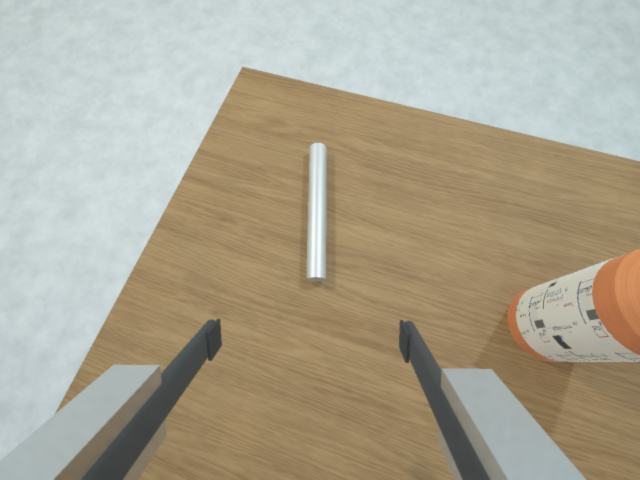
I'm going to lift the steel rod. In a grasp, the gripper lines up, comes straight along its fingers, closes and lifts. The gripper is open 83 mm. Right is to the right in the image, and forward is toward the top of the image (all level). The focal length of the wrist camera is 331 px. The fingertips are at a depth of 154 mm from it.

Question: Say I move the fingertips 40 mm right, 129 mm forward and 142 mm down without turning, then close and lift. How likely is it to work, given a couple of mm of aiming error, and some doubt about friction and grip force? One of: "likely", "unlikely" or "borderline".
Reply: unlikely

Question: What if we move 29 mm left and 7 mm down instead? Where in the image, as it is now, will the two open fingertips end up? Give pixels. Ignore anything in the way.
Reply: [168, 333] and [337, 334]

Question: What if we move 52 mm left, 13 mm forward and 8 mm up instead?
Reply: [107, 302] and [284, 303]

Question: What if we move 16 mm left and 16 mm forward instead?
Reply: [191, 298] and [361, 299]

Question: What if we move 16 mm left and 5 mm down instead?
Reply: [192, 332] and [364, 334]

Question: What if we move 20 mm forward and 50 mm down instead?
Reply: [249, 306] and [381, 307]

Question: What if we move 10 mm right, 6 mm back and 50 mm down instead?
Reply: [262, 349] and [400, 350]

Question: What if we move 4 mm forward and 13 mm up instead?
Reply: [213, 321] and [404, 322]

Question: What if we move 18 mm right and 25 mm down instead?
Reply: [268, 335] and [423, 336]
